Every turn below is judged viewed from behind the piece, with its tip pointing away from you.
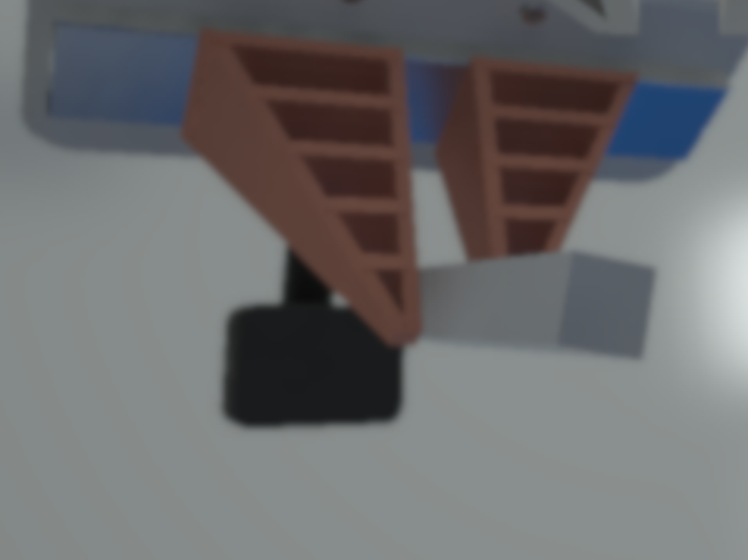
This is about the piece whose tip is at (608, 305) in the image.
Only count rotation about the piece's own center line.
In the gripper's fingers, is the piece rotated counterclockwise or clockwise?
counterclockwise

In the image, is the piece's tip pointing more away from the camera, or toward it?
toward
